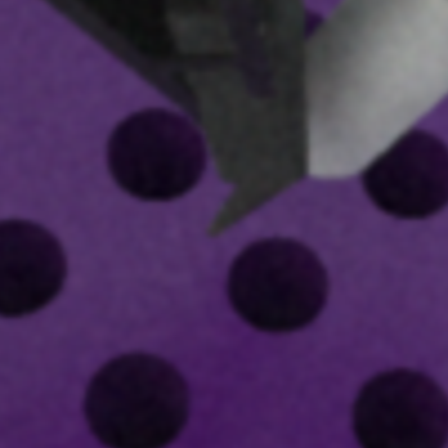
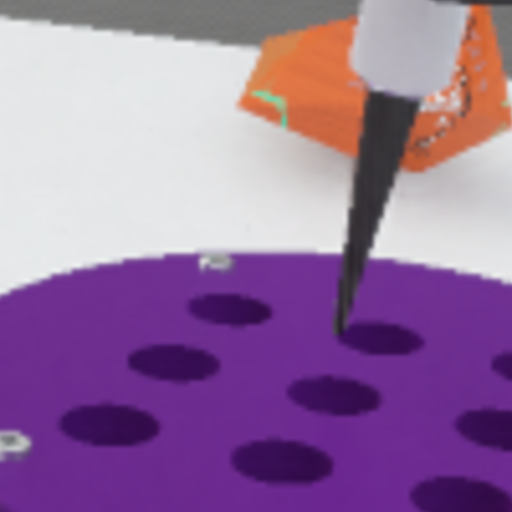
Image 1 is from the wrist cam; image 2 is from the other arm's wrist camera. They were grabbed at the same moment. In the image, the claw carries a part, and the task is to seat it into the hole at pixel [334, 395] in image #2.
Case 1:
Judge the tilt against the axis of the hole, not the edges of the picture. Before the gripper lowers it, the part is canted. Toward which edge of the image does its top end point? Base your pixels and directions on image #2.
Right
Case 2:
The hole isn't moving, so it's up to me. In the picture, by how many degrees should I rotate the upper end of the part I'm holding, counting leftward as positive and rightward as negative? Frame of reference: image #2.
6°
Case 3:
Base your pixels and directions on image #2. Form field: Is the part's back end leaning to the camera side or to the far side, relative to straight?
The back end leans 13° to the camera side.
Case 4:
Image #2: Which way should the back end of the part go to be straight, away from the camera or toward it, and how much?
Away from the camera, 13 degrees.
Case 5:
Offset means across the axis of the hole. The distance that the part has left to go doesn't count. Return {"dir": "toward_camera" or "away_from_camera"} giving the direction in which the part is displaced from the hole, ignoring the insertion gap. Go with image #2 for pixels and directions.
{"dir": "away_from_camera"}
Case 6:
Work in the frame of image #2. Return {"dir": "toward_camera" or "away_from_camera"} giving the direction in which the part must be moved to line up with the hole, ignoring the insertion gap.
{"dir": "toward_camera"}
